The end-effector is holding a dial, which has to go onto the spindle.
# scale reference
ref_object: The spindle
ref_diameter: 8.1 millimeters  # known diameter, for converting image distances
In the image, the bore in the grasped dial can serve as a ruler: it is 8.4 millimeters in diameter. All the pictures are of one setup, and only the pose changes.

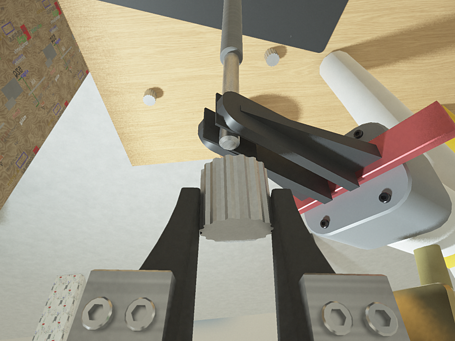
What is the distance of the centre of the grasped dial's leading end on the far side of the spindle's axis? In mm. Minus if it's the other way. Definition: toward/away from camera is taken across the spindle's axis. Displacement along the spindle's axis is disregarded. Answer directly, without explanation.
+1
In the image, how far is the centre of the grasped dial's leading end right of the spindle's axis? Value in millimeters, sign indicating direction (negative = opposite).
+2

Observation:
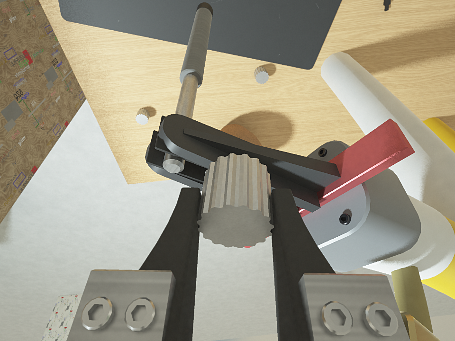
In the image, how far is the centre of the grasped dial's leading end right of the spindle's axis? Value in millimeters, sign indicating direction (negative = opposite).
+24

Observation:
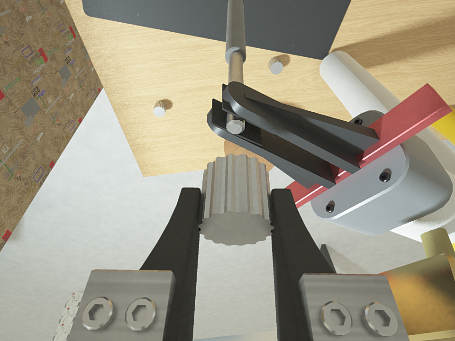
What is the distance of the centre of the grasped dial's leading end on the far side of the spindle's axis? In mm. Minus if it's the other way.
0
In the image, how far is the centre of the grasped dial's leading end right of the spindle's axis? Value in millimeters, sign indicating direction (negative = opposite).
0

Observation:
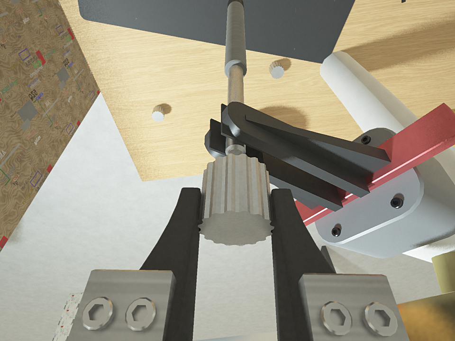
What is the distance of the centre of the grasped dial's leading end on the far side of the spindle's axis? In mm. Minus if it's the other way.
0
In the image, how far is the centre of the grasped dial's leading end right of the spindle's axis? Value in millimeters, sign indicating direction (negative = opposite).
0

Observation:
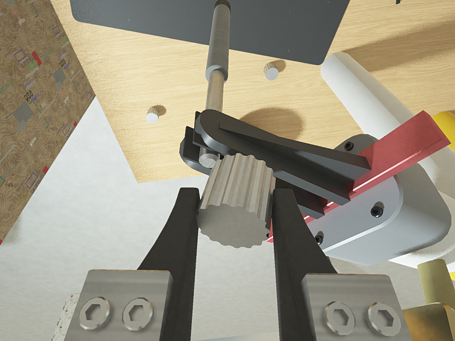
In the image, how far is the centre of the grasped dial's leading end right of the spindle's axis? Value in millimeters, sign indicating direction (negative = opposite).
+13

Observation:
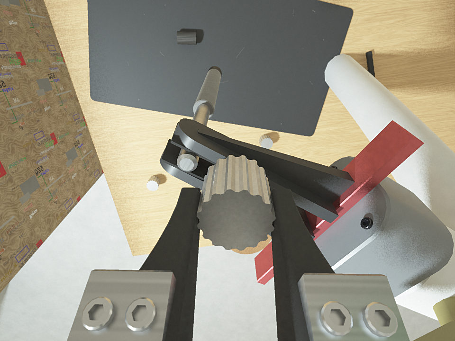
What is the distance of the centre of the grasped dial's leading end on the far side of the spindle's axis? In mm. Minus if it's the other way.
+1
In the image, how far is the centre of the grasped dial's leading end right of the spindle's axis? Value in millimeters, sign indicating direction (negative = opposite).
+19

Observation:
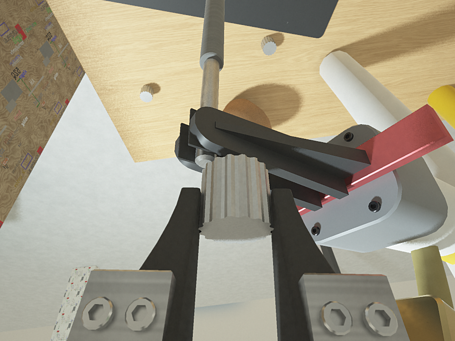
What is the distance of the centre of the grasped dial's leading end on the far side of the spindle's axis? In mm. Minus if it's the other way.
-1
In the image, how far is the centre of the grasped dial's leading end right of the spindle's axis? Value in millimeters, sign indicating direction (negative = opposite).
+11

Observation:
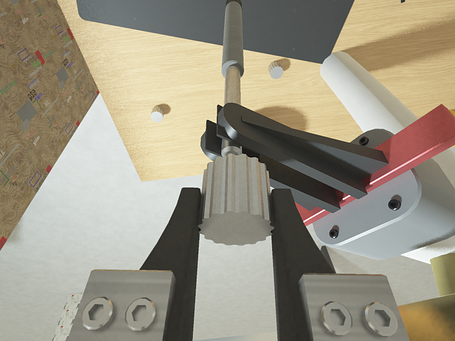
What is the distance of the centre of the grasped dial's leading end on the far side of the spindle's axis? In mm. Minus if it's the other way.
0
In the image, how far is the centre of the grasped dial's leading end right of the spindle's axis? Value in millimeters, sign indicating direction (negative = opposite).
+2
